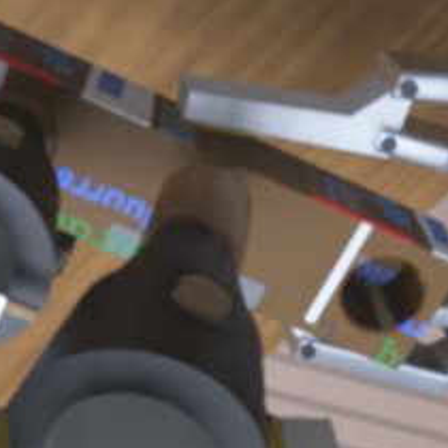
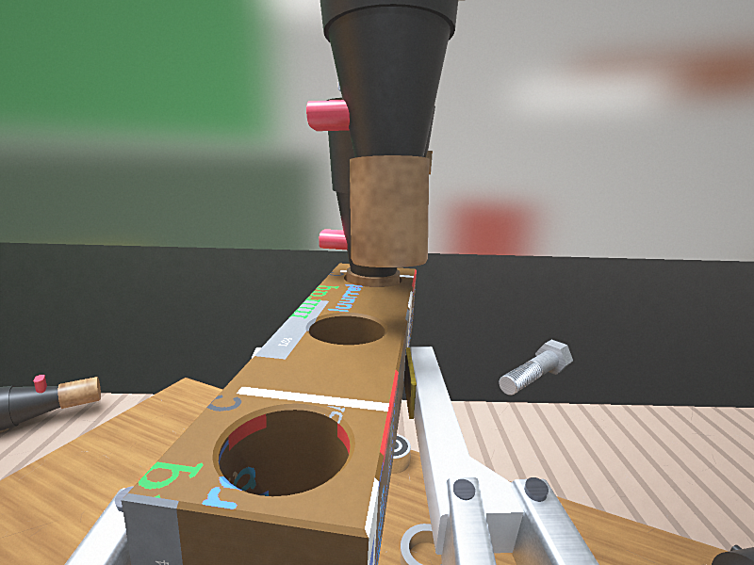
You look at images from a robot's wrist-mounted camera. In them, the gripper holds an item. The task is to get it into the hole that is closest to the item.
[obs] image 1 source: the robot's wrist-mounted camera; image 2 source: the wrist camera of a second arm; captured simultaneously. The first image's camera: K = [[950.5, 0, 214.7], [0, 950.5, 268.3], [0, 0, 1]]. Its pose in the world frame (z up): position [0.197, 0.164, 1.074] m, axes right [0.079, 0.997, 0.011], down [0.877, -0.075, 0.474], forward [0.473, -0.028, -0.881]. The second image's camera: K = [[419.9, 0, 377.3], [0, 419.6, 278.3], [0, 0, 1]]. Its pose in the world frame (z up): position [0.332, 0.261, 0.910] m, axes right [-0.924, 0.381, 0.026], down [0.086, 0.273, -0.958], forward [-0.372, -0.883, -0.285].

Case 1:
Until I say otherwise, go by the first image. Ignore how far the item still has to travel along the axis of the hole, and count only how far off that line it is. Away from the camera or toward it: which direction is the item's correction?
Away from the camera.
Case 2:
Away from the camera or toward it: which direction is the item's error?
Toward the camera.
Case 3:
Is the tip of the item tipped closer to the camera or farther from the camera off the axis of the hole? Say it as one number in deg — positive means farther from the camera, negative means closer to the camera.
-1
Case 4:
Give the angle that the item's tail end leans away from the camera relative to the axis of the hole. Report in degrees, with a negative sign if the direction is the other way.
1
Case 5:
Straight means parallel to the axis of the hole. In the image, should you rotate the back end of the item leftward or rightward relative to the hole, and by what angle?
Rightward, 7°
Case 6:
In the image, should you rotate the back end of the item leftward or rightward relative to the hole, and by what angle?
Rightward, 7°
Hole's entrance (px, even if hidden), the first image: (204, 219)
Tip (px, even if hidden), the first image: (205, 206)
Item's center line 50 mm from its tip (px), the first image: (172, 321)
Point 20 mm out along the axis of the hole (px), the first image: (204, 255)
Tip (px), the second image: (389, 262)
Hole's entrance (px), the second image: (347, 327)
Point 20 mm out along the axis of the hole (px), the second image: (349, 258)
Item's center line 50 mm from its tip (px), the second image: (389, 71)
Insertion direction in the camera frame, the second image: [-0.04, 0.96, 0.28]
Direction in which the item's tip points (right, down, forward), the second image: [0.01, 0.98, 0.17]
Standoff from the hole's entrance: 18.7 mm
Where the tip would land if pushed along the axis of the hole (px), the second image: (386, 324)
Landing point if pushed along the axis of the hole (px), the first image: (204, 175)
